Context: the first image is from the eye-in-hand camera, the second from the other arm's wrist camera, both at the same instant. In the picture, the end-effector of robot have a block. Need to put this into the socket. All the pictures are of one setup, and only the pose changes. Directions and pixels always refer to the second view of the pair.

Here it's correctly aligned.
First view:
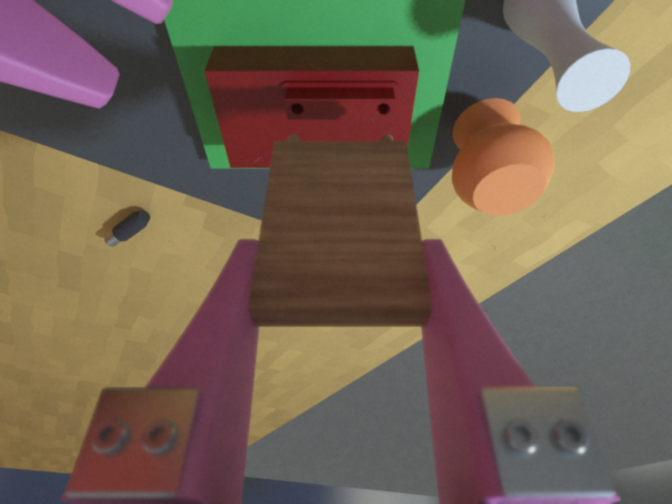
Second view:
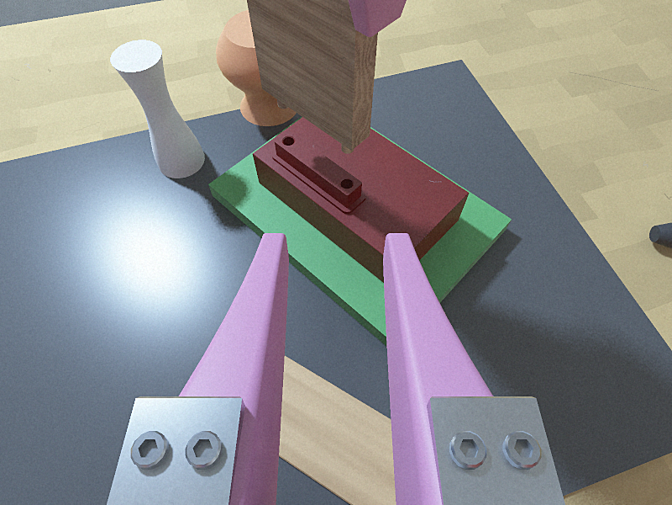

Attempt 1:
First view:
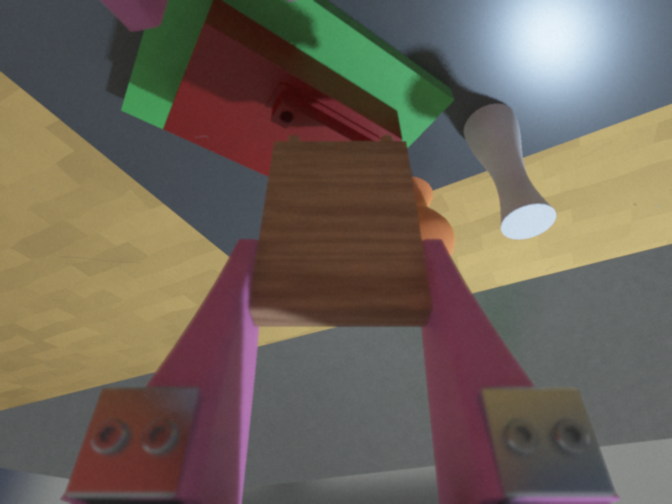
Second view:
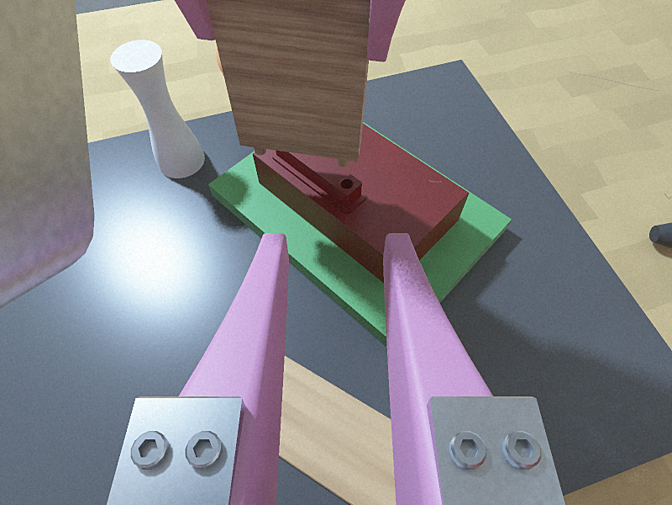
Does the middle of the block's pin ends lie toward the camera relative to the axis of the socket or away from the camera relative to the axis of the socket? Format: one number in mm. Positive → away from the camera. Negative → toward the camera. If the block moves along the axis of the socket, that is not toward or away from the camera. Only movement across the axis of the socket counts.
-2.5

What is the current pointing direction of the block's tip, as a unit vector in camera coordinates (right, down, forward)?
[-0.02, 0.49, 0.87]

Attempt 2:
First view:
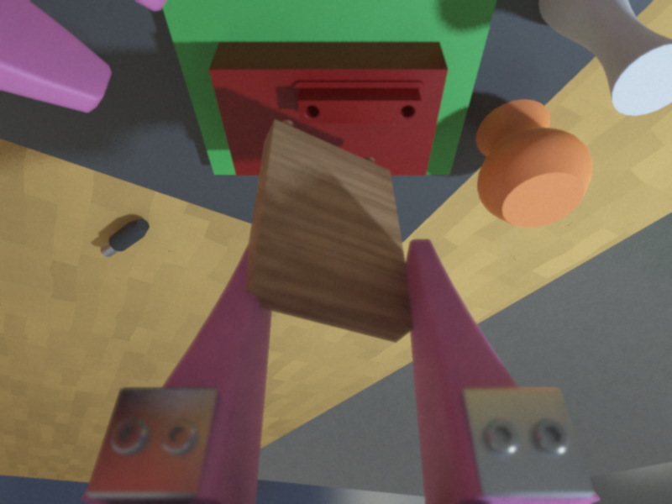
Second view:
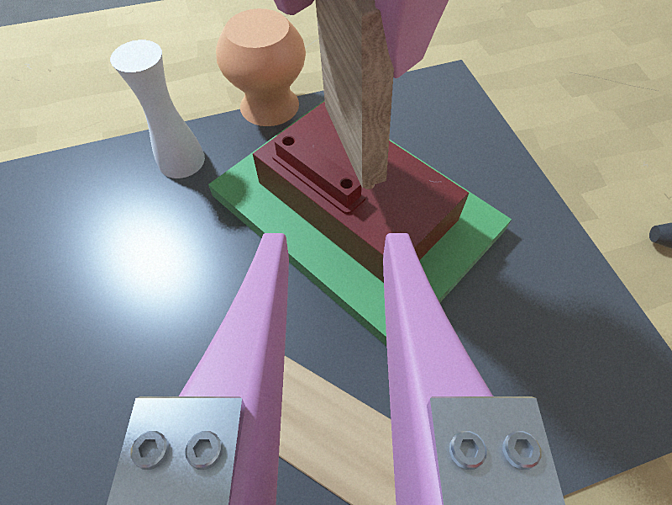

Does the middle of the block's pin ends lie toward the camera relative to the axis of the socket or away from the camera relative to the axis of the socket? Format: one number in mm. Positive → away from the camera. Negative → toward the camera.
0.3

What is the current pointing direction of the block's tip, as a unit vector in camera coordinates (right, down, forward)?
[0.05, 0.50, 0.86]
